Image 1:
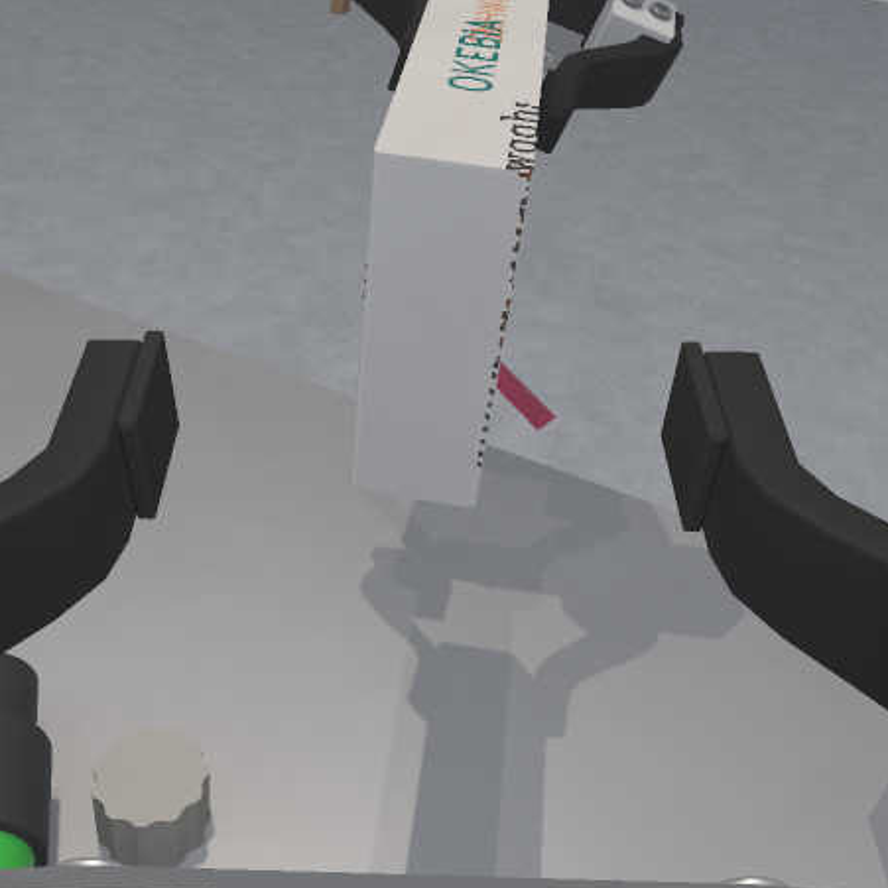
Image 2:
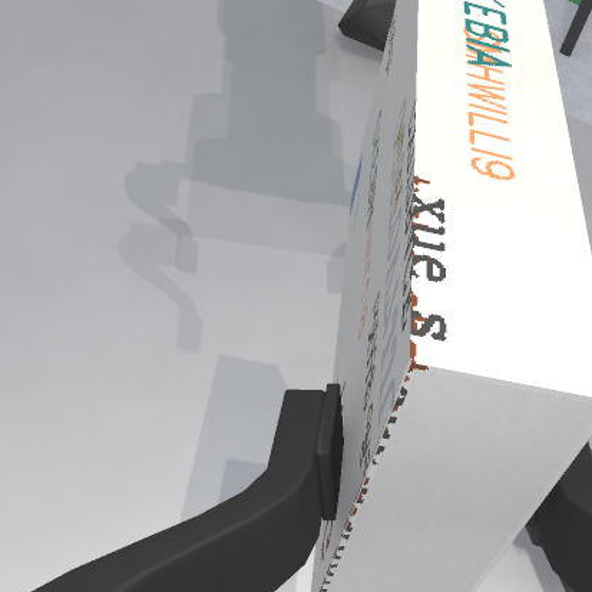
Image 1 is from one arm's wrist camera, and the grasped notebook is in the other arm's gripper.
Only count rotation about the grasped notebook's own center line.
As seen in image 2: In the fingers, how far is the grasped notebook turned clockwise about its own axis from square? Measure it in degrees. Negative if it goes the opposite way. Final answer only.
+15
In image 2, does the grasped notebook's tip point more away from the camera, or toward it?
away
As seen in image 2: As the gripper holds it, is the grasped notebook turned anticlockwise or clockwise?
clockwise
